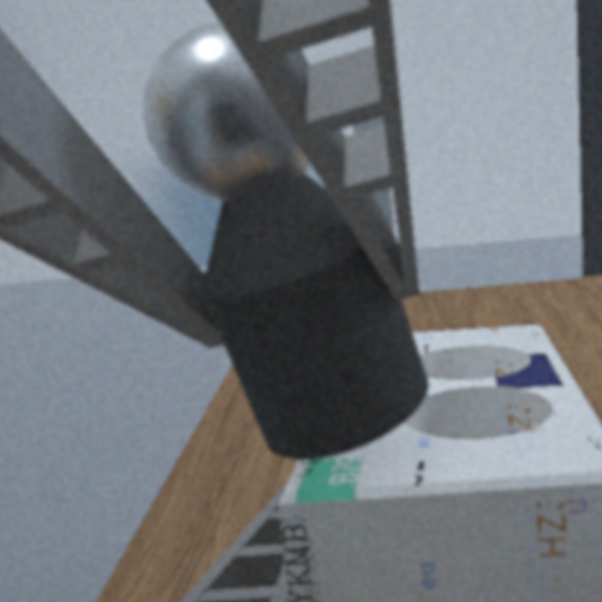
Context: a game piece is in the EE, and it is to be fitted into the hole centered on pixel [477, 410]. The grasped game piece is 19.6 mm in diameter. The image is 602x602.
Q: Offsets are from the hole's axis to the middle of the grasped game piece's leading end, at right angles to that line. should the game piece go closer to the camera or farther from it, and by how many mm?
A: farther from the camera, 10.8 mm
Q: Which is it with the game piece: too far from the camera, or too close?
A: Too close to the camera, 10.8 mm.
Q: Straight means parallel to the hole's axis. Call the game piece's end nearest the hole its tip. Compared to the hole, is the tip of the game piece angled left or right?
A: Right.
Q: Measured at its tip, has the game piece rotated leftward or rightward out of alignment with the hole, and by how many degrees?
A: Rightward, 13°
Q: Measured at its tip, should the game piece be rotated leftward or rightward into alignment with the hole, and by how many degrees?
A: Leftward, 13°
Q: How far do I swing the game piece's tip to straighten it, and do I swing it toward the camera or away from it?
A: 8°, toward the camera
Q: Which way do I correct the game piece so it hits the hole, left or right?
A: right
